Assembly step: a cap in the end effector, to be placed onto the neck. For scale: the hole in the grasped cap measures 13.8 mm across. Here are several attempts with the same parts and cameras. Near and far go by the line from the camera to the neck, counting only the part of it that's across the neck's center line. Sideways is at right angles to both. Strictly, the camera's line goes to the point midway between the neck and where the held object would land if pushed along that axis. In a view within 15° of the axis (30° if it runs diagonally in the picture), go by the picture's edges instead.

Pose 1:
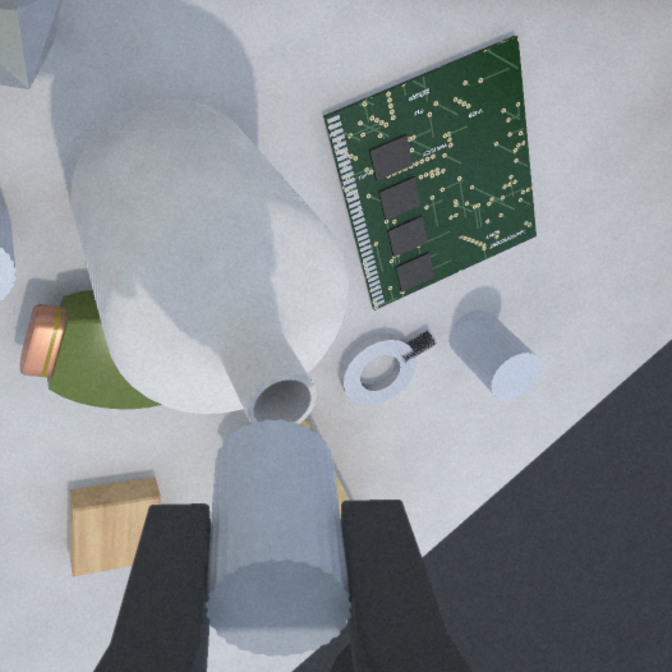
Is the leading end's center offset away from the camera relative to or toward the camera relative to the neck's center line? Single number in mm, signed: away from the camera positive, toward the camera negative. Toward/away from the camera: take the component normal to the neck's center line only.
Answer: 0.6

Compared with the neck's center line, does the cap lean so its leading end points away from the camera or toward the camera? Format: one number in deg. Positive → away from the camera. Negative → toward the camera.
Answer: 8.0
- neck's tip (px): (282, 404)

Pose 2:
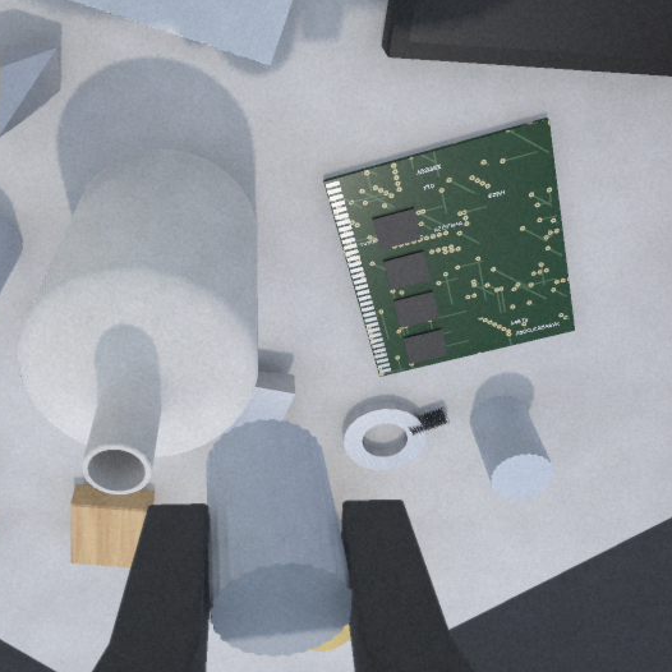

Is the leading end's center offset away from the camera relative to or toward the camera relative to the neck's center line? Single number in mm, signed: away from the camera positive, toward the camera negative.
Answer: -16.4

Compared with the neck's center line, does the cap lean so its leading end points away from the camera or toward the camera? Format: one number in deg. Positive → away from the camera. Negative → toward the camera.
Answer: 0.7
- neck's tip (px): (116, 470)

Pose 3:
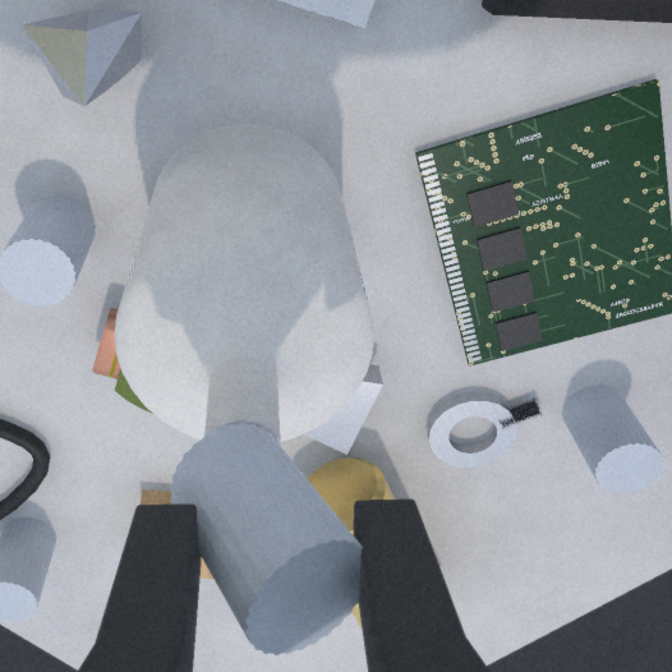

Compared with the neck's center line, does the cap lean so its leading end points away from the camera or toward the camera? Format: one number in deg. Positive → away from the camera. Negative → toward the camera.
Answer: 3.1
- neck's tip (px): (242, 449)

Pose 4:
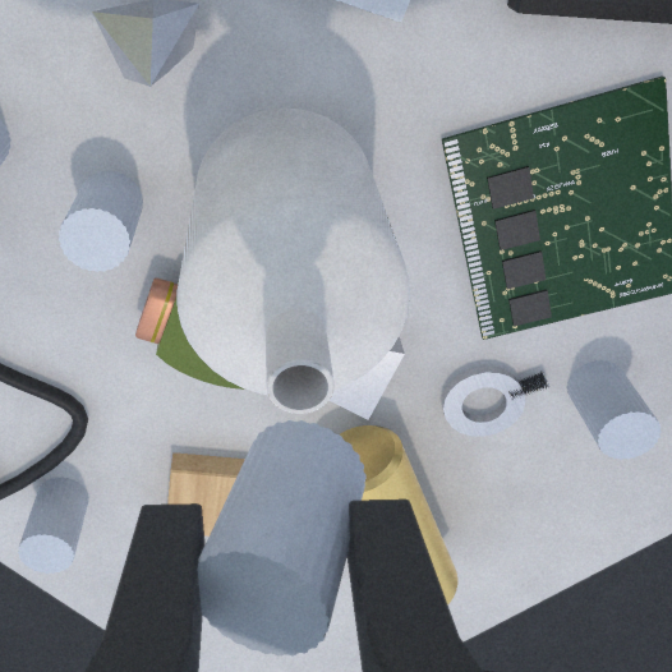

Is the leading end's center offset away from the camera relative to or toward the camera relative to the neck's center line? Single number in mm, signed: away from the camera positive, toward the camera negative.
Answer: -2.1

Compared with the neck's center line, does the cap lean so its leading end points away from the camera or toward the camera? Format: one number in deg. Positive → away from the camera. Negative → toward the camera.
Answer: 1.9
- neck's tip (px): (300, 388)

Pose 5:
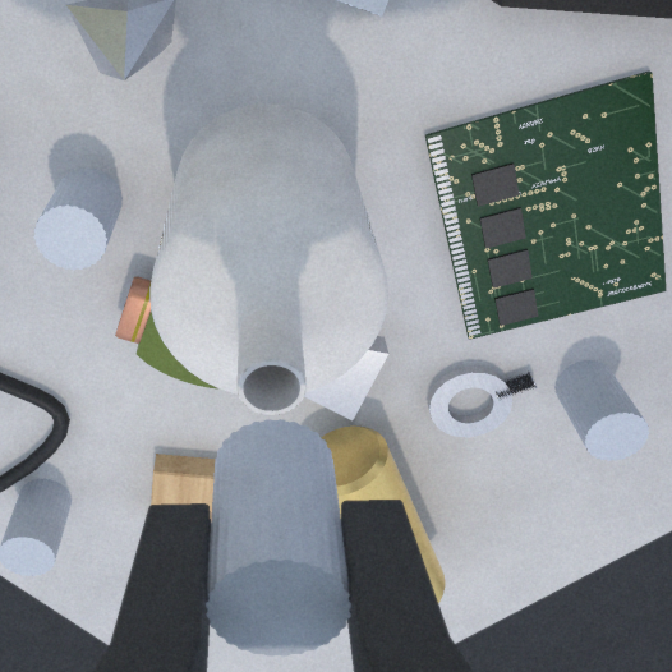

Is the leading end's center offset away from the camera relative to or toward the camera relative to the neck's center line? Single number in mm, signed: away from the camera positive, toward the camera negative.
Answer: 0.0

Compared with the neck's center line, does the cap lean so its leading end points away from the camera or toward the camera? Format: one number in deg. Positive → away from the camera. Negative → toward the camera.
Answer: 0.0
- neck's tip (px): (271, 388)

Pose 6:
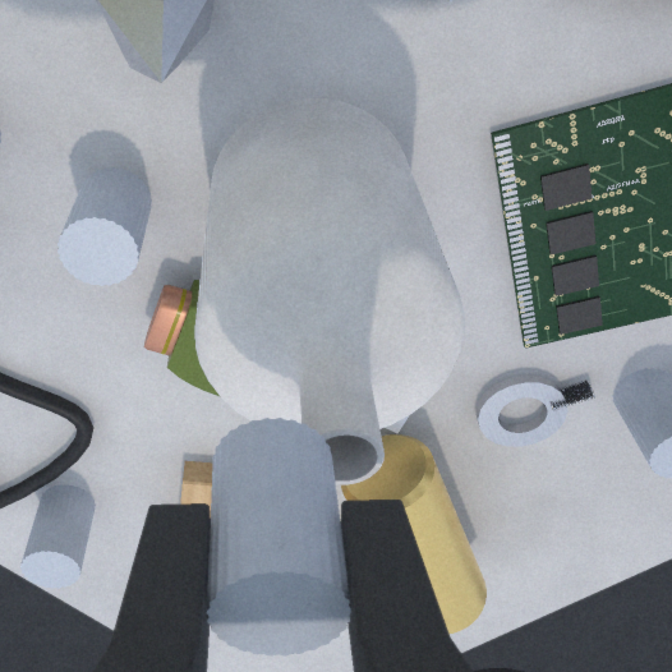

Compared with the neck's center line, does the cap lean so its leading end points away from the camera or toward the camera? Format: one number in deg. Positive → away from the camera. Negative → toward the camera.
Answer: -0.7
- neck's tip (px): (344, 458)

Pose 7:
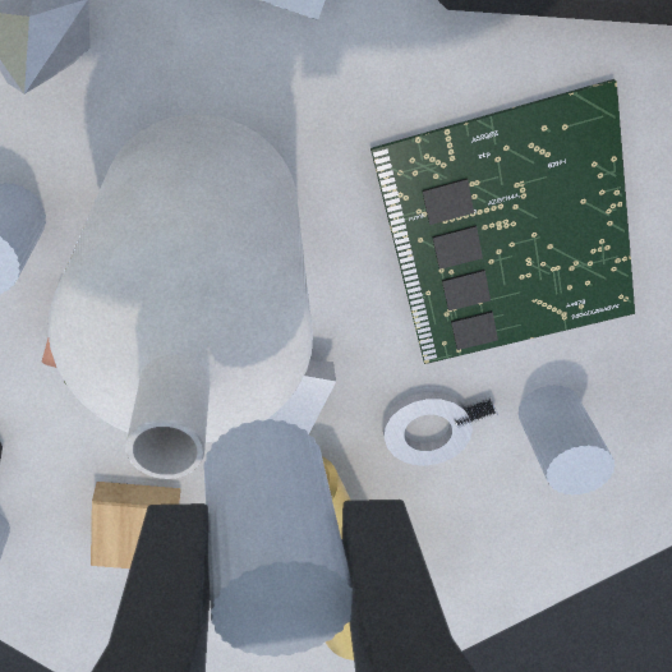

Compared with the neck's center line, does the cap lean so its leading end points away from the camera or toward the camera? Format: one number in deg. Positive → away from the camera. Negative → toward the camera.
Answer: 0.6
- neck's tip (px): (165, 451)

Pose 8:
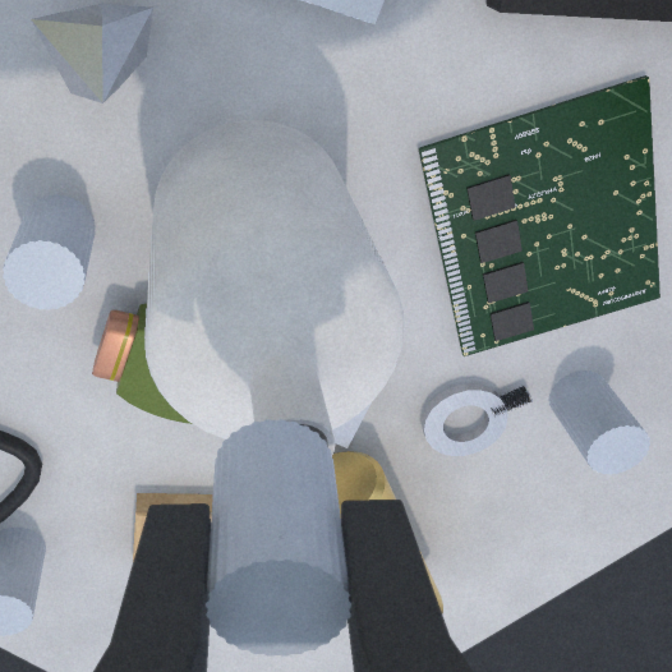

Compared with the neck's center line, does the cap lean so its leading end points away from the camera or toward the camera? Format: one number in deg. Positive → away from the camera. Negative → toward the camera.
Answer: 1.1
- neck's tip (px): (297, 448)
